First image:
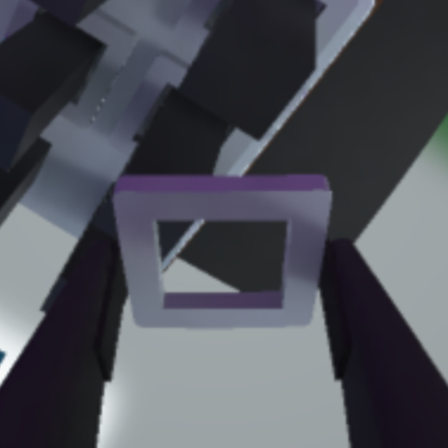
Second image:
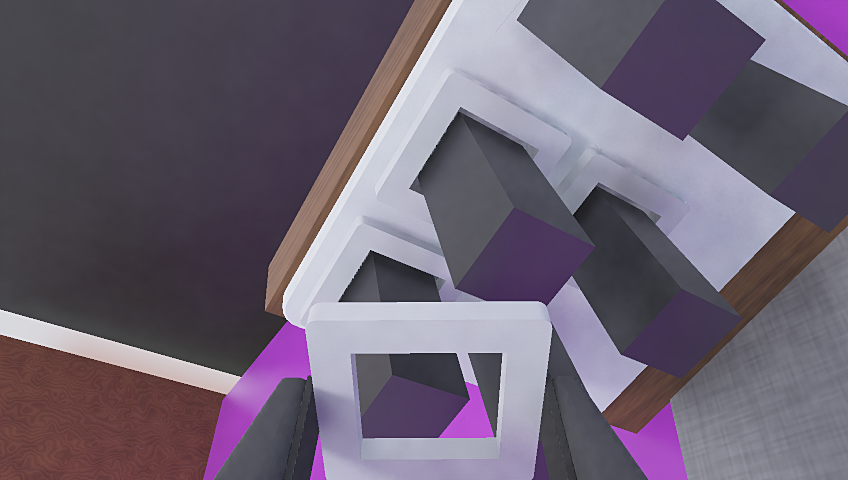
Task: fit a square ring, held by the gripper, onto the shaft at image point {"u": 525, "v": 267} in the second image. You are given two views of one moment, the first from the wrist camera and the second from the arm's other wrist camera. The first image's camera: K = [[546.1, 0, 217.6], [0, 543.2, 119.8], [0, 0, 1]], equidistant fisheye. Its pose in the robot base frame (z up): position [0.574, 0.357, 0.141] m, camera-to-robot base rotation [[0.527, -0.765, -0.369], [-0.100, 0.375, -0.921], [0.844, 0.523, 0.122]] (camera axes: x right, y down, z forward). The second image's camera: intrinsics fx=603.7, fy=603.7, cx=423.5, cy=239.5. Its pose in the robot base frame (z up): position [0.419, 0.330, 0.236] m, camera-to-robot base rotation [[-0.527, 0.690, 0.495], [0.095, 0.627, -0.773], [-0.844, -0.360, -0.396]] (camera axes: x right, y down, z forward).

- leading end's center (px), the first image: (222, 251)
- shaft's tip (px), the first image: (143, 220)
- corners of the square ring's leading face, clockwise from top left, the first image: (115, 174), (328, 173), (308, 309), (137, 310)
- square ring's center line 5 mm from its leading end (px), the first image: (222, 266)
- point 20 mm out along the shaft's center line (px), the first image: (123, 266)
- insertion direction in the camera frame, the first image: [0.16, -0.47, 0.87]
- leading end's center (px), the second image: (429, 388)
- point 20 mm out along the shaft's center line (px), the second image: (553, 322)
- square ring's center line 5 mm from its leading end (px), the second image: (429, 406)
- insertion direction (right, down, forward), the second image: [-0.16, -0.54, 0.83]
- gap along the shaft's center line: 22.7 mm
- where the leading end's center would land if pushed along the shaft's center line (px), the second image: (413, 319)
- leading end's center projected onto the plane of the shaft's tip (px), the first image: (235, 196)
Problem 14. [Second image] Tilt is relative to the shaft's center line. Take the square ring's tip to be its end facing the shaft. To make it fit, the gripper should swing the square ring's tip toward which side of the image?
Left
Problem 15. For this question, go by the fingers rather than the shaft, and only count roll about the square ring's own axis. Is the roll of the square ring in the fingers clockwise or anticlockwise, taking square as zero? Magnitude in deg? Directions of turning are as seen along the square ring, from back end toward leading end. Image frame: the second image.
0 degrees
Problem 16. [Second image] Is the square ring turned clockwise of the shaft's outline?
No.
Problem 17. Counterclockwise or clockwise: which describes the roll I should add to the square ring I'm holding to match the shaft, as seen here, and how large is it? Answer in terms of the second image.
Clockwise, 32°.
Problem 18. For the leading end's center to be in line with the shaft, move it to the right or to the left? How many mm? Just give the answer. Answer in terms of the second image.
29.4 mm right
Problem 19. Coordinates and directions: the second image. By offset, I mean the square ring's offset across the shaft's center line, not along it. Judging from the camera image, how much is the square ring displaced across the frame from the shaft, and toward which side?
29.4 mm toward the left
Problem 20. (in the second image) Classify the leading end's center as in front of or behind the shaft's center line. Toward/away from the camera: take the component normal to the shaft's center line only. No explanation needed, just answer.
behind
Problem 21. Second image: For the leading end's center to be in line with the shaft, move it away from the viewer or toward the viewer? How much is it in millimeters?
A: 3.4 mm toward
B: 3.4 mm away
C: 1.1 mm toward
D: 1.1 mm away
A
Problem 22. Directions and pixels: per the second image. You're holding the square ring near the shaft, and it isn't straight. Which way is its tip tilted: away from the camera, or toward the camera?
away
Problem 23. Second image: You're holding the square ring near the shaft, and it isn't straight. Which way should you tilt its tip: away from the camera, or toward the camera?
toward
